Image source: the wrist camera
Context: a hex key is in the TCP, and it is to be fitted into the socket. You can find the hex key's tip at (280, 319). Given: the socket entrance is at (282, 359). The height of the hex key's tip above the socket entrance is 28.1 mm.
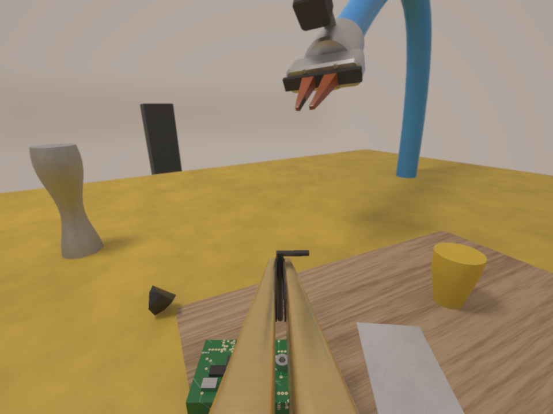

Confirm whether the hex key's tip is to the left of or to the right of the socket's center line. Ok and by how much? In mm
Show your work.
Bottom at (280, 319), socket at (282, 359)
Gap along the axis ≈ 28.1 mm
Pushed straight in, it lands at (280, 356)
Its miss has a component of 1.7 px to the left
Scale that way ≈ 1.66 px/mm
Offset = 1.7 / 1.66 = 1.0 mm
Answer: 1.0 mm left
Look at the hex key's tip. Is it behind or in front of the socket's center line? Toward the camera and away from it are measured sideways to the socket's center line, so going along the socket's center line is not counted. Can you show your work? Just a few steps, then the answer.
Bottom at (280, 319), socket at (282, 359)
Gap along the axis ≈ 28.1 mm
Pushed straight in, it lands at (280, 356)
Its miss has a component of 3.1 px away from the viewer
Scale that way ≈ 1.44 px/mm
Offset = 3.1 / 1.44 = 2.2 mm
Answer: behind
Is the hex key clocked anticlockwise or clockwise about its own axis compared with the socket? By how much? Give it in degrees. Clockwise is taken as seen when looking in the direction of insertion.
Unclear from this view: somewhere between 5 degrees clockwise and 40 degrees anticlockwise. A closer look or another angle would help.
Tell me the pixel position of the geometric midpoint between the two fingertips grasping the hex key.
(279, 266)
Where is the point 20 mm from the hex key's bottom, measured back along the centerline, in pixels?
(280, 290)
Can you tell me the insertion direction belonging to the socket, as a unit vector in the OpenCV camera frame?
[0.01, 0.94, 0.34]
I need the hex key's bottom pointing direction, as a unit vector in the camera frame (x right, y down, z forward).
[0.01, 0.94, 0.34]
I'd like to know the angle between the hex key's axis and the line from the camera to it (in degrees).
47
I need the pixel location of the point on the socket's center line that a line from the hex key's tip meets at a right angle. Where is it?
(282, 322)
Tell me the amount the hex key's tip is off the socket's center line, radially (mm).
2.4
